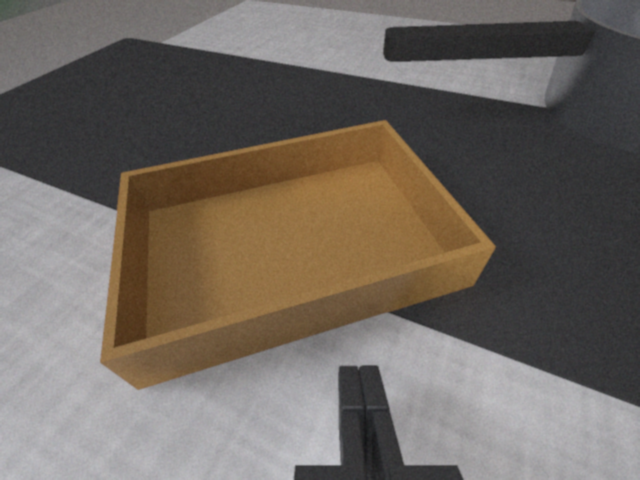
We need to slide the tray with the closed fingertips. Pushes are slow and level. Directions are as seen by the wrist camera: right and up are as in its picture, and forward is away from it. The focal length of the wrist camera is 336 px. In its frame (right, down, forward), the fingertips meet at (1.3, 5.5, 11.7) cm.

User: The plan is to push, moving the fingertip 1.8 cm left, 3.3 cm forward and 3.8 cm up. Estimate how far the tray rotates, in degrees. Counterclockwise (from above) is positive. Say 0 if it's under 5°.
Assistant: 0

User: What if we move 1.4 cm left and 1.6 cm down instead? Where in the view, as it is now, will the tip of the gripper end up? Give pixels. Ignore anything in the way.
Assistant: (317, 442)
